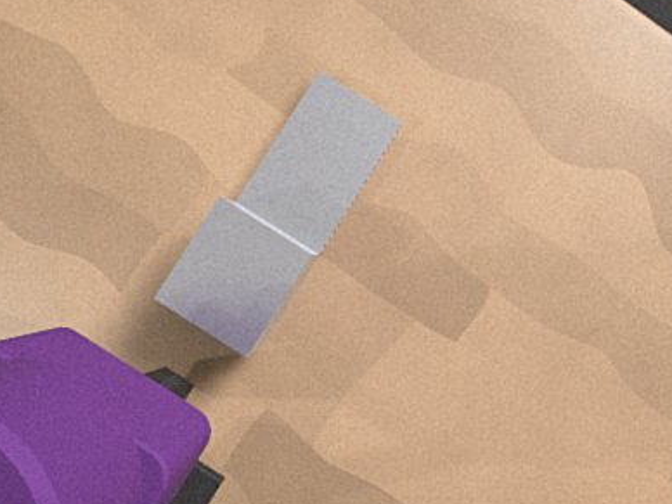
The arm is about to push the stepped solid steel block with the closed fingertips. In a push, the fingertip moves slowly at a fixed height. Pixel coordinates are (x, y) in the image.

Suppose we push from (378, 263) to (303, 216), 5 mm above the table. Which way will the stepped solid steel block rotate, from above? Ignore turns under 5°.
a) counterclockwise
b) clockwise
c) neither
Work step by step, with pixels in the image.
In the image, it goes mostly left.
The center of mass is at (262, 247).
The push's line passes above the center of mass.
Pushing left, above the center of mass, turns it counterclockwise.
Answer: a
